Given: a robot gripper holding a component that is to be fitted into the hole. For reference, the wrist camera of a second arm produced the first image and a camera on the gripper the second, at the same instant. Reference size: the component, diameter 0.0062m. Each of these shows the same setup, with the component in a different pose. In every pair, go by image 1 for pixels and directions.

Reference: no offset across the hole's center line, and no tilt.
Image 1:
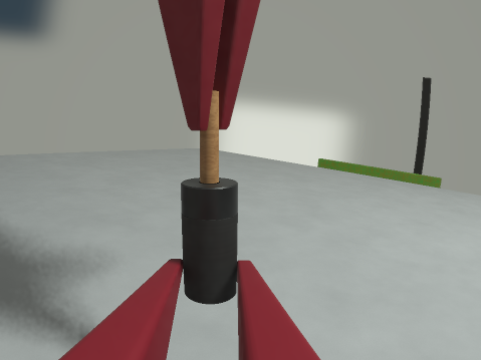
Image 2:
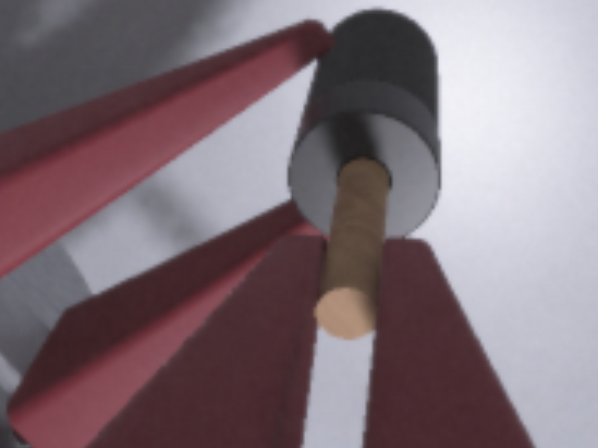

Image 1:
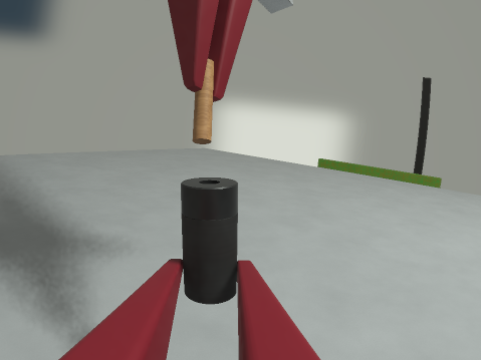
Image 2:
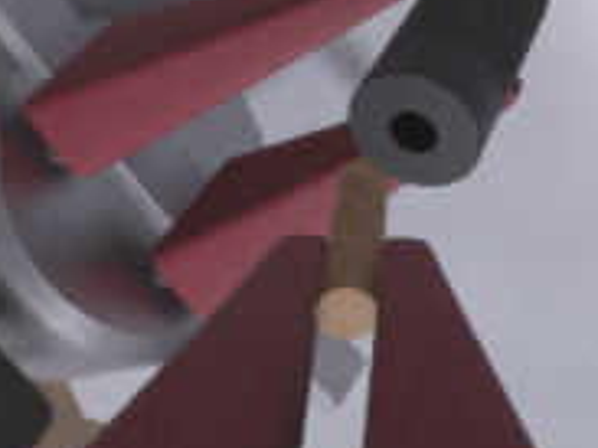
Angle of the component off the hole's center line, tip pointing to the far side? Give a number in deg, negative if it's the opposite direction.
-21.8
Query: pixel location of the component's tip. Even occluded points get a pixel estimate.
(201, 141)

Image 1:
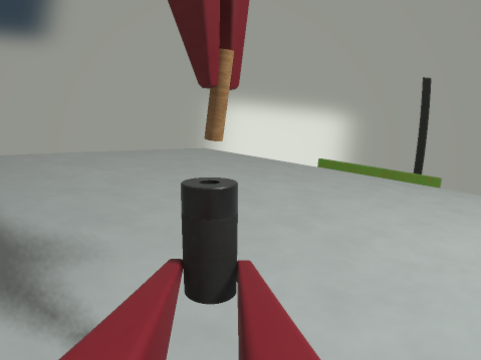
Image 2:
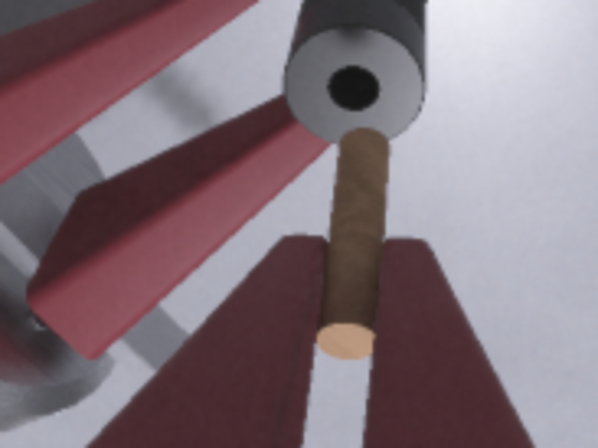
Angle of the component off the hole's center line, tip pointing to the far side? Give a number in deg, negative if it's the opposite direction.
6.0
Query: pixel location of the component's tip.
(213, 139)
